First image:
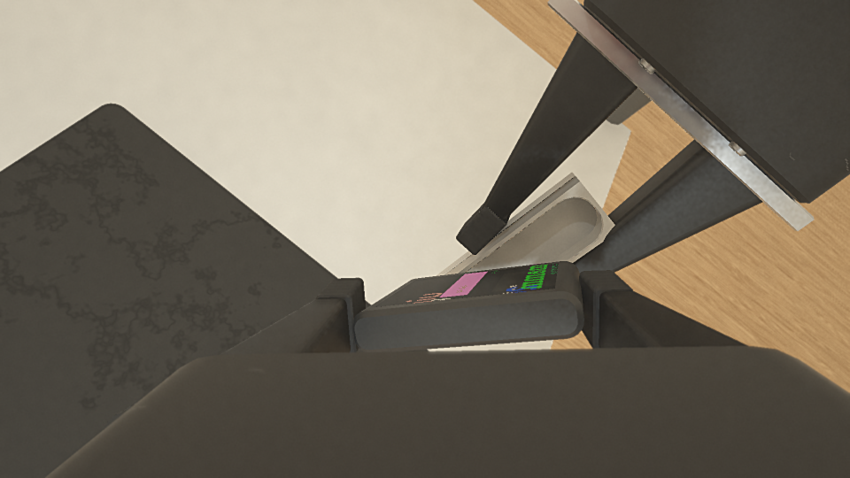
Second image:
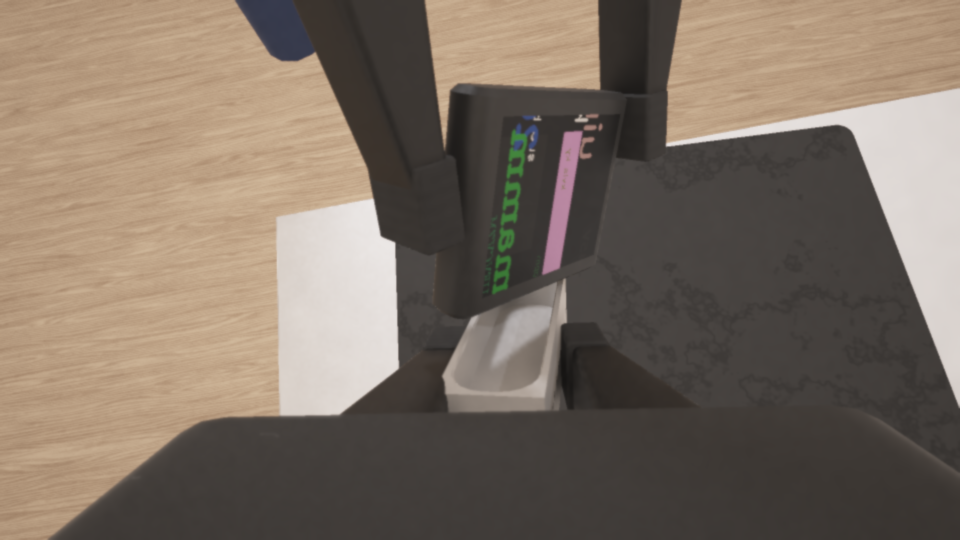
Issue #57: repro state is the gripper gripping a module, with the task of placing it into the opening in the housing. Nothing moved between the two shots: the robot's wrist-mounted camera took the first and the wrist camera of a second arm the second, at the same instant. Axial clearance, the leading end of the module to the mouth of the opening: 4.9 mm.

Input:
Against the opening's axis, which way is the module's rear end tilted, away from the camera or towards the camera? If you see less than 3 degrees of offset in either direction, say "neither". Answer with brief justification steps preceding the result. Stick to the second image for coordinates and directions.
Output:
If it were straight, the module would be seen about 69° from end-on
It's seen about 68° from end-on
Its rear end leans 69 - 68 = 1° towards the camera, so its leading end points away from the camera
So: neither

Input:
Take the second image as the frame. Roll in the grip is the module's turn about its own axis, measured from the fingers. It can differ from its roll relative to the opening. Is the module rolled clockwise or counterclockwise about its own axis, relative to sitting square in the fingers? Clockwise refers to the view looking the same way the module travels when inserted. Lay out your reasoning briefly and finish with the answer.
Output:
Across its leading end, its midline runs from [509, 279] to [537, 290]
Square in the fingers, that would run from [511, 278] to [536, 290]
So it's rolled about 7° counterclockwise
So: counterclockwise

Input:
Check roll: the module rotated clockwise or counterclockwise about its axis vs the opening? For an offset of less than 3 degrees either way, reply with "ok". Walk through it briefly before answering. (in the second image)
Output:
Across its leading end, its midline runs from [509, 279] to [537, 290]
Matched to the opening, that would run from [506, 281] to [540, 287]
So it's rolled about 29° clockwise
So: clockwise

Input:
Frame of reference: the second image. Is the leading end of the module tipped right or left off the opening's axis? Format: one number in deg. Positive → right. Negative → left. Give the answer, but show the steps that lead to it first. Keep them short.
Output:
Leading end at [523, 284]
30 mm back along its center line: [540, 169]
If it were straight, that would be at [516, 168]
The difference has a component of 22.8 px right
At about 4.19 px/mm, that's 22.8 / 4.19 = 5.4 mm
Its rear end leans asin(5.4 / 30) = 10° that way, so its leading end points left
So: -10

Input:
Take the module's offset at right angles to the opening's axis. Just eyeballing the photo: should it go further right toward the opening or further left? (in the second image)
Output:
It should go further left.

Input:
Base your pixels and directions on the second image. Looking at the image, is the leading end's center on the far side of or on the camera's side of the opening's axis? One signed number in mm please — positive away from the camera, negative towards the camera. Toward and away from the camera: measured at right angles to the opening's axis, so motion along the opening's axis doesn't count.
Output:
9.8

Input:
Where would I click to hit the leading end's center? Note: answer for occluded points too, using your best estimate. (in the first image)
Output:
[488, 286]

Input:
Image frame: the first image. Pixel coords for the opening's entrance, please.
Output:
[514, 267]

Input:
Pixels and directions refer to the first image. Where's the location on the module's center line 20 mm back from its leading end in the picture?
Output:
[478, 299]

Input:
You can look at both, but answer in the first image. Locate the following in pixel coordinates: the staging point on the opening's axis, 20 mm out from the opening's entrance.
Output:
[515, 287]

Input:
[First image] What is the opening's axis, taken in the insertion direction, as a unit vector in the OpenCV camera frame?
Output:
[0.17, -0.26, 0.95]

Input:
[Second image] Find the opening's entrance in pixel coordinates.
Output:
[513, 318]

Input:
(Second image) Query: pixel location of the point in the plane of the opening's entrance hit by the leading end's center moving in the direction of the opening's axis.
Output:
[524, 302]

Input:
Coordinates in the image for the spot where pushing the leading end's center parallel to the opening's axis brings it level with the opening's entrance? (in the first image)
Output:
[489, 281]

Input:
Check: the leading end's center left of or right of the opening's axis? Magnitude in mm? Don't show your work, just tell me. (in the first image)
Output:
8.5 mm left

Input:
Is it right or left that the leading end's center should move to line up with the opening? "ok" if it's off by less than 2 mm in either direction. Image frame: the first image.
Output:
right
